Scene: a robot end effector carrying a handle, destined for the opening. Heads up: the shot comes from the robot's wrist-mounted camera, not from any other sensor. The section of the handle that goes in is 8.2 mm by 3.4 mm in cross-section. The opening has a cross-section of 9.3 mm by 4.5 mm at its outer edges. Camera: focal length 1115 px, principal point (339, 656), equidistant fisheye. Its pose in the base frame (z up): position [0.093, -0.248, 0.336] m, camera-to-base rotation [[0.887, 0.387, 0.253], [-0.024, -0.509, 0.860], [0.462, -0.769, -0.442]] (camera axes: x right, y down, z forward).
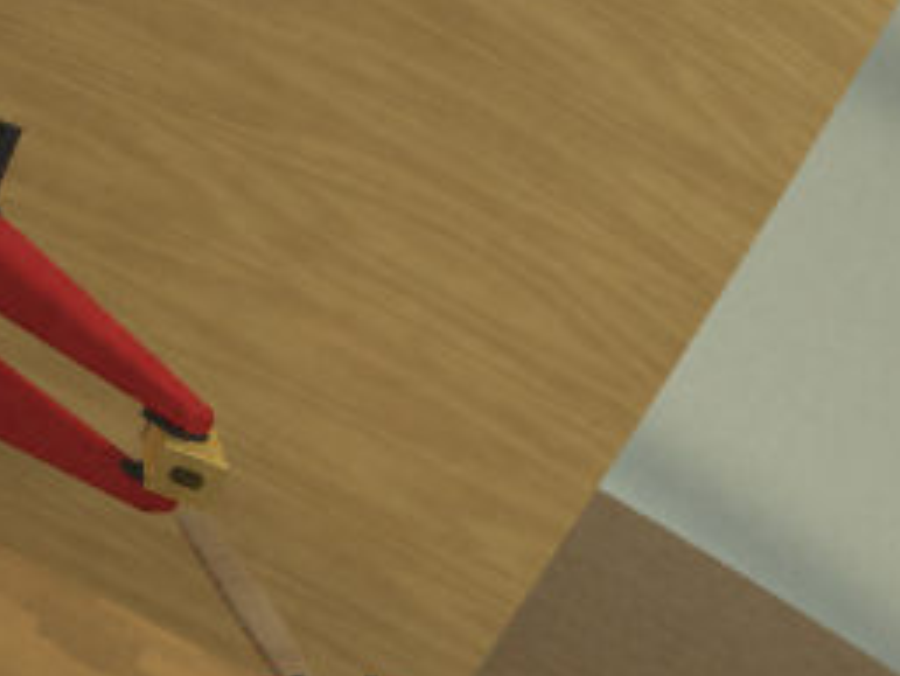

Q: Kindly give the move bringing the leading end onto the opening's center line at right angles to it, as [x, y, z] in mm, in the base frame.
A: [-2.4, 0.4, 5.8]
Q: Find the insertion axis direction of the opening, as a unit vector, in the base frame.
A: [-0.12, 0.98, -0.13]
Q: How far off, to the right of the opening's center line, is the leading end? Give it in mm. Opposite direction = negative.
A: -1
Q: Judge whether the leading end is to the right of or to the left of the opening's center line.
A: Left
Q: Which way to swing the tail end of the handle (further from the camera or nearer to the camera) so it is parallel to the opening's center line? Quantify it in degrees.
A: 8° nearer
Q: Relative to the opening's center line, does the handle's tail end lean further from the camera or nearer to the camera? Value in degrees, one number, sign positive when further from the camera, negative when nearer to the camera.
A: 8
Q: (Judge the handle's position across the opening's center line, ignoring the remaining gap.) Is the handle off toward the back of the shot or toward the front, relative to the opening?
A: Toward the back
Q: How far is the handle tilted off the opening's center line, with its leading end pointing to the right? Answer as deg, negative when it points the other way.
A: -11
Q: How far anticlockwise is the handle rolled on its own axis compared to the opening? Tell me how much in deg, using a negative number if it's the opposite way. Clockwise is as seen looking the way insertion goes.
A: 25
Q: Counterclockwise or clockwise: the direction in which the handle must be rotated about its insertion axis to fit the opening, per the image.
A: clockwise
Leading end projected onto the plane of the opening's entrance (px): (185, 502)
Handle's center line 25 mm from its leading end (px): (218, 560)
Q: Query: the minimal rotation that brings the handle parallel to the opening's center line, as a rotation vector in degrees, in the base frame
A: [0, -2, -13]
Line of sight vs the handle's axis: 30°
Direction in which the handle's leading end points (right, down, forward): [-0.38, -0.52, 0.77]
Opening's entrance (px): (186, 478)
